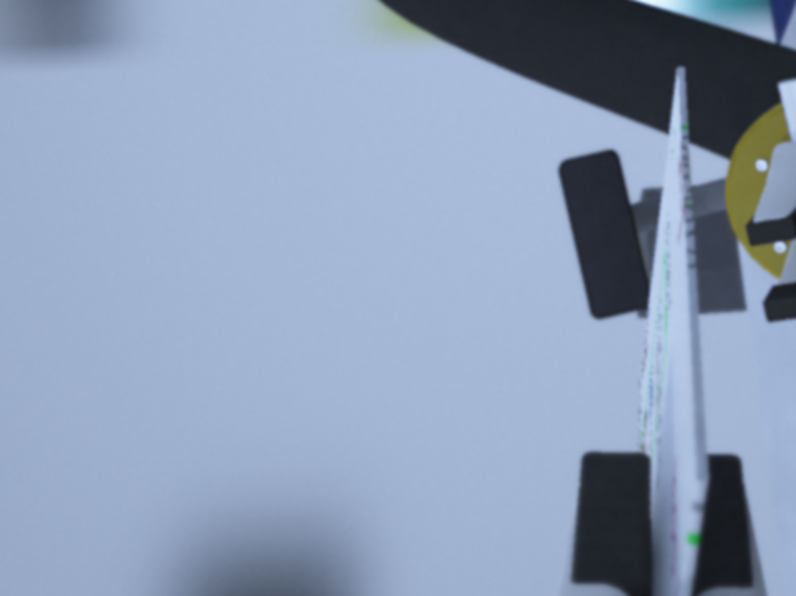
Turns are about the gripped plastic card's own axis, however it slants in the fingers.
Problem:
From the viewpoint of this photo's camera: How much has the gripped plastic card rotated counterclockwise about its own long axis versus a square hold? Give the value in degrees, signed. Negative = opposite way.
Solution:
-6
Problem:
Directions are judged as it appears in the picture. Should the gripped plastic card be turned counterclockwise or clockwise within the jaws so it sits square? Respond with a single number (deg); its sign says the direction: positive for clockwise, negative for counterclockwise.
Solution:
-6
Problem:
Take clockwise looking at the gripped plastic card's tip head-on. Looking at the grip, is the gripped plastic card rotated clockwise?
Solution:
no
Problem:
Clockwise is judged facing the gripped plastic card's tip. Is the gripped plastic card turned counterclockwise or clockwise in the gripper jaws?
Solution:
counterclockwise
